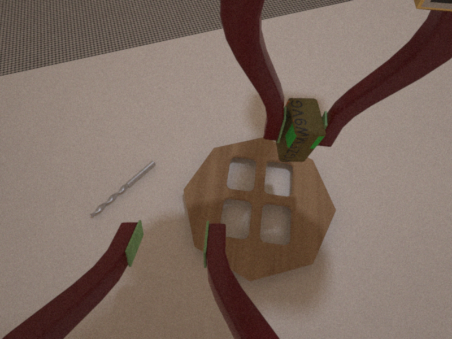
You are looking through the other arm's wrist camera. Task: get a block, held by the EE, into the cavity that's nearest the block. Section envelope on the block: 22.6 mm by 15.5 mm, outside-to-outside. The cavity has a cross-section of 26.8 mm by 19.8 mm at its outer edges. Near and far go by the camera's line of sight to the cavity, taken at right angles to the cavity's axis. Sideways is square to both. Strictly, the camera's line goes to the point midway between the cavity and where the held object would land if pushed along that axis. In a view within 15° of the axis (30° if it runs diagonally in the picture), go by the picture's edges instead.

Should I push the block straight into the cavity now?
Not yet. Swing the block's back end 7° to the left, pivoting on its leading end. Turn it 12° clockwise, as seen from its back end. Move the block 2.4 mm away from the viewer. Then guide it straight in.
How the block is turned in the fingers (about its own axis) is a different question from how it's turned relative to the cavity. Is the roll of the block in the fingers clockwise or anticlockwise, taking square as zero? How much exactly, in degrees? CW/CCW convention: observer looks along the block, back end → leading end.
12° anticlockwise
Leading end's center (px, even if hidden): (289,144)
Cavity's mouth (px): (279,177)
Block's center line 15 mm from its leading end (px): (298,130)
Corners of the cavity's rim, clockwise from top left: (266,160), (293,163), (292,196), (263,192)
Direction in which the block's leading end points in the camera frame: [-0.11, 0.43, 0.89]
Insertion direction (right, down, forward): [0.01, 0.47, 0.88]
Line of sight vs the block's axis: 36°
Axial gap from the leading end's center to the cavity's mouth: 46.1 mm
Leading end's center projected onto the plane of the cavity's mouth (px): (276,179)
